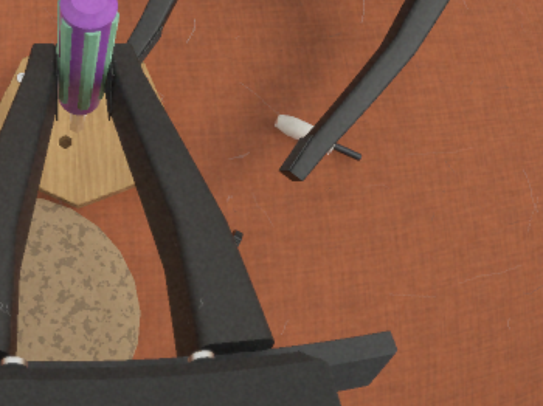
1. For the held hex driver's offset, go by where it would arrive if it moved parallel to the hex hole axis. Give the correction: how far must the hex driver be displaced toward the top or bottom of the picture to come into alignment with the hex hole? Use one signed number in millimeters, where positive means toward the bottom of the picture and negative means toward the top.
-3.8 mm
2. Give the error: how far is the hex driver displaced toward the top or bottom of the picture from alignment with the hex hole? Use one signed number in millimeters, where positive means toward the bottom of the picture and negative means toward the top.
+3.8 mm
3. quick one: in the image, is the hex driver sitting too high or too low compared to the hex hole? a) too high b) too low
b
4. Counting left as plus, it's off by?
-6.0 mm
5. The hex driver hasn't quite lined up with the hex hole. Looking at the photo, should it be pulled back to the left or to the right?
It should be pulled back to the left.
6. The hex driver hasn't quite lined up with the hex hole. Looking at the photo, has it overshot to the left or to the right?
It has overshot to the right.
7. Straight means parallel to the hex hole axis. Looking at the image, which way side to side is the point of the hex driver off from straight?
Left
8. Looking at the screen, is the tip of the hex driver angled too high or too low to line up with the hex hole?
Too low
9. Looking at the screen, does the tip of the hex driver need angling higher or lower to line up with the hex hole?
Higher
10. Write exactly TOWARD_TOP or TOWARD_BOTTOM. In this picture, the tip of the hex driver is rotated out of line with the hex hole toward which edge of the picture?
TOWARD_BOTTOM
